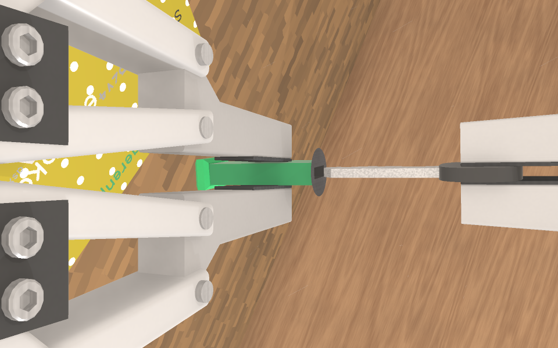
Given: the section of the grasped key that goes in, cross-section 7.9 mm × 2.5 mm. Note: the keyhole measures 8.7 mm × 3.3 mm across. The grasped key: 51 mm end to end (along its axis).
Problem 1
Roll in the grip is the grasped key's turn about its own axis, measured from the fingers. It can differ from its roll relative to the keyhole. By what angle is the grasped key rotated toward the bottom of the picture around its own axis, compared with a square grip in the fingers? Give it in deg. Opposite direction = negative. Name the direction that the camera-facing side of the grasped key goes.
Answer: 0
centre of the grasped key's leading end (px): [325, 172]
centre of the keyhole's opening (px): [319, 172]
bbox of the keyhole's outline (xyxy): [313, 165, 323, 179]
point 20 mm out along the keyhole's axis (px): [388, 171]
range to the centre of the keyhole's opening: 15.4 cm
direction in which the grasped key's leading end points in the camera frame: [-0.92, 0.00, 0.39]
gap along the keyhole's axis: 0.18 cm
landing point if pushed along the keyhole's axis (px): [319, 172]
